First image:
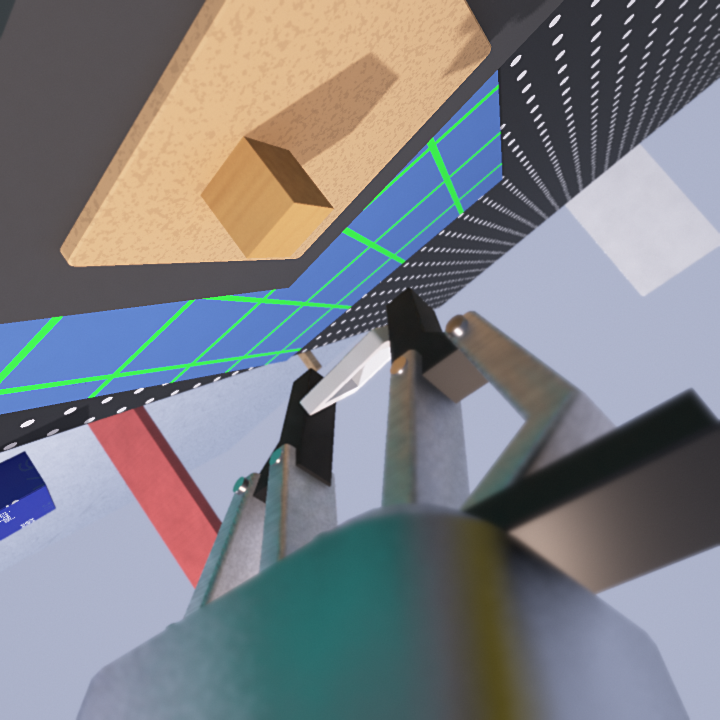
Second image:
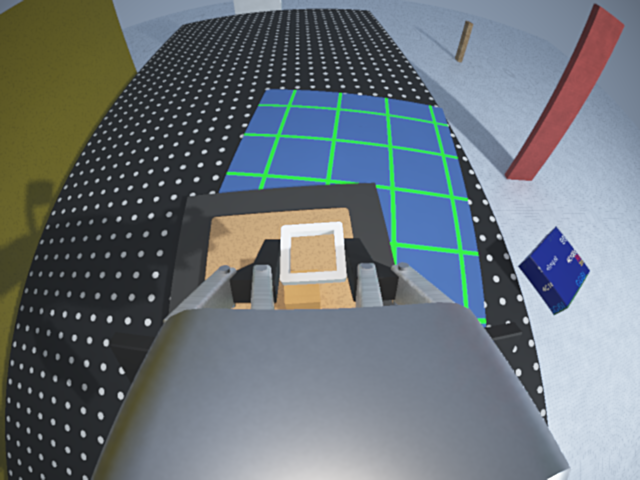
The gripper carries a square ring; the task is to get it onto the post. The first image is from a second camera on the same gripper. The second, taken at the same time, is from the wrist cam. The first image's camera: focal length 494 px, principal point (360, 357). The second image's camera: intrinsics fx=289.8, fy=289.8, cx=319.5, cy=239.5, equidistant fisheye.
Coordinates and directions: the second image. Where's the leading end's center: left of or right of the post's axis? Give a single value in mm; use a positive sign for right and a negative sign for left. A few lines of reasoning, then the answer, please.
Leading end at (313, 255), post at (301, 286)
Gap along the axis ≈ 39.7 mm
Pushed straight on, it lands at (313, 285)
Its miss has a component of 12.2 px right
Scale that way ≈ 1.65 px/mm
Offset = 12.2 / 1.65 = 7.4 mm
Answer: 7.4
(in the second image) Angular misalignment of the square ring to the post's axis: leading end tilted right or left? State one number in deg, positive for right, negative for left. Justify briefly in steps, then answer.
Leading end at (313, 255)
10 mm back along its center line: (311, 245)
If it were straight, that would be at (312, 244)
The difference has a component of 1.6 px left
At about 2.2 px/mm, that's 1.6 / 2.2 = 0.7 mm
Its back end leans asin(0.7 / 10) = 4° that way, so its leading end points right
Answer: 4
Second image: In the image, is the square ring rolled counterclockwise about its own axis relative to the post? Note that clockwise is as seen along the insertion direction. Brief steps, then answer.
Across its leading end, its midline runs from (282, 256) to (344, 253)
Matched to the post, that would run from (282, 258) to (343, 251)
So it's rolled about 3° clockwise
Answer: no
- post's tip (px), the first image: (291, 232)
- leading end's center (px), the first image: (357, 358)
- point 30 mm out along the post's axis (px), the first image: (354, 315)
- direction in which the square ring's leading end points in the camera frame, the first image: [-0.64, -0.75, 0.16]
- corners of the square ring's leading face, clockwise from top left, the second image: (283, 230), (341, 226), (346, 282), (281, 285)
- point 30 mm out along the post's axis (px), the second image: (298, 265)
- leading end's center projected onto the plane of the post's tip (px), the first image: (276, 250)
